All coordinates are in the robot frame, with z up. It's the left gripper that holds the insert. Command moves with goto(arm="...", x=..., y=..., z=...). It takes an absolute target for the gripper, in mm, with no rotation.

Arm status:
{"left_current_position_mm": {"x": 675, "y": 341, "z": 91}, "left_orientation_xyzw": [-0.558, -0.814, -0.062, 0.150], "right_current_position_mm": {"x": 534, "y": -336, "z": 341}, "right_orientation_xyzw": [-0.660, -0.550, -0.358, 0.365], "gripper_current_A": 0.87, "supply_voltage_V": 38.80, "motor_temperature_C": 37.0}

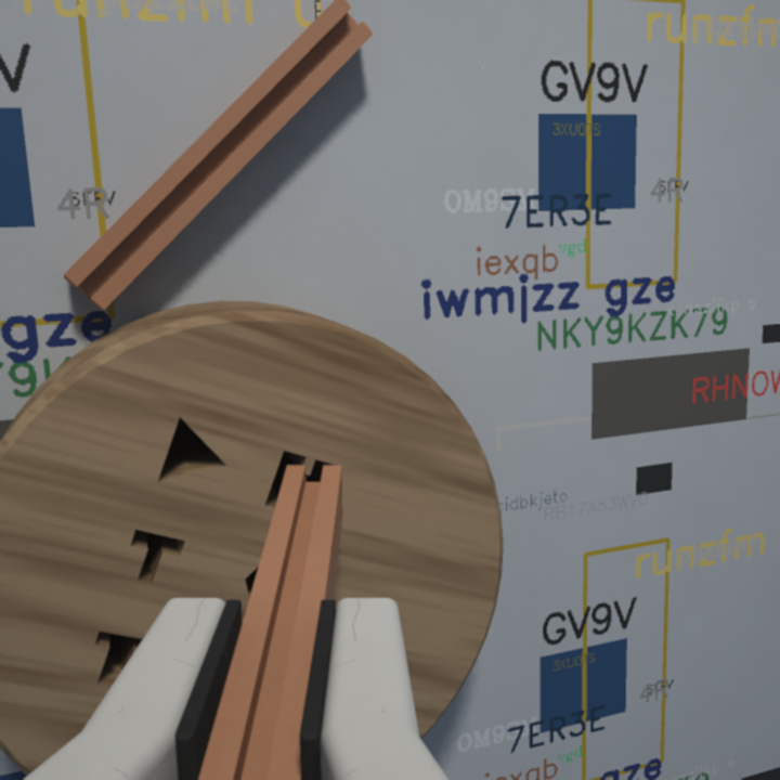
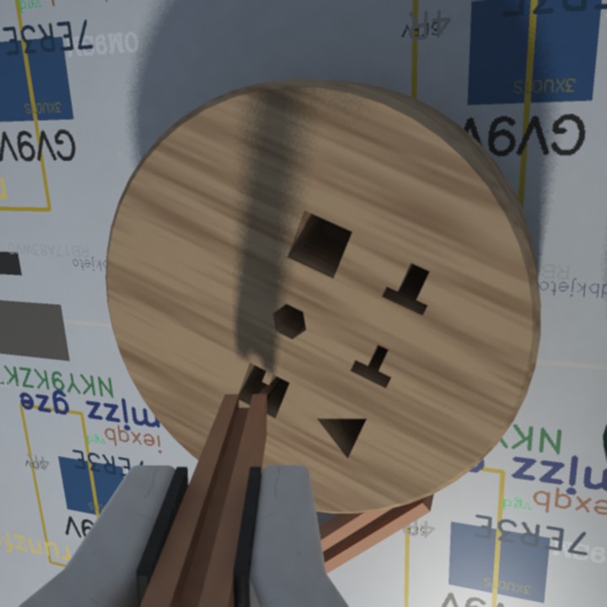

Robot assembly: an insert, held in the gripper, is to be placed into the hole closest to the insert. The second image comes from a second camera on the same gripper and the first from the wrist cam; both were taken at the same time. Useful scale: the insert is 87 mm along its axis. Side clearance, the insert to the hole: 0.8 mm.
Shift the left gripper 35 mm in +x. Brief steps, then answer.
Now at {"x": 675, "y": 341, "z": 91}
Move by {"x": 35, "y": 0, "z": 0}
x: 675 + 35 = 710
y: 341 + 0 = 341
z: 91 + 0 = 91
Answer: goto(arm="left", x=710, y=341, z=91)
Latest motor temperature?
37.0 C
